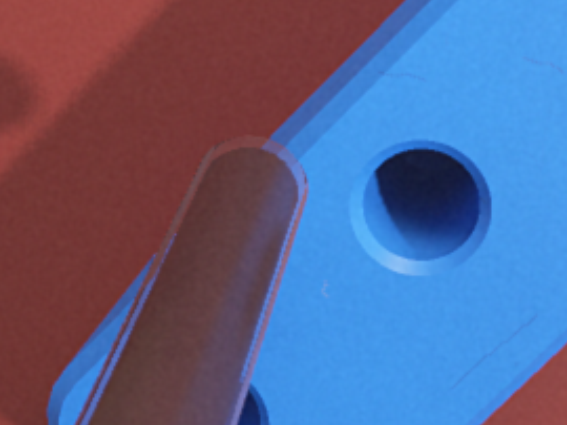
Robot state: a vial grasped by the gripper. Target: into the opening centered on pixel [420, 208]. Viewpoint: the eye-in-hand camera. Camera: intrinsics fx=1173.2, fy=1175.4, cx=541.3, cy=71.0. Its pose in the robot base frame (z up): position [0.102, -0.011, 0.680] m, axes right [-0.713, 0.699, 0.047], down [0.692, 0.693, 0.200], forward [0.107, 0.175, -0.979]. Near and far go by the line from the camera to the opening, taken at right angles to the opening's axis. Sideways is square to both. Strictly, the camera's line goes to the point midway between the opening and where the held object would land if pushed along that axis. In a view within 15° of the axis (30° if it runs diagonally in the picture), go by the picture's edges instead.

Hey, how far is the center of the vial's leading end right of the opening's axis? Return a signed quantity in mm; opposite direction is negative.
-16.1

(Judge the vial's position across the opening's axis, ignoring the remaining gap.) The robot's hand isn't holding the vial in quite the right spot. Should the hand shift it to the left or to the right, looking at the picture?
It should shift it to the right.

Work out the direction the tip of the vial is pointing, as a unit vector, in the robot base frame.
[-0.22, -0.17, -0.96]

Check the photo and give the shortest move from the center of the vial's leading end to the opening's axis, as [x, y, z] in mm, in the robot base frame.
[-6.5, 14.7, 0.0]

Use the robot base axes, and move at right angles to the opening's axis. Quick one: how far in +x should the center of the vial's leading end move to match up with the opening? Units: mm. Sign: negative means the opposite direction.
-6.5

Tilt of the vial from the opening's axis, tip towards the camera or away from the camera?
Towards
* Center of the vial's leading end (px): [255, 178]
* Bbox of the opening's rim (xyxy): [361, 151, 479, 264]
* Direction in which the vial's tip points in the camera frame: [0.00, -0.46, 0.89]
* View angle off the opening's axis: 18.4°
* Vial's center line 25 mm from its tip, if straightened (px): [189, 278]
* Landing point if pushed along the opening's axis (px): [271, 154]
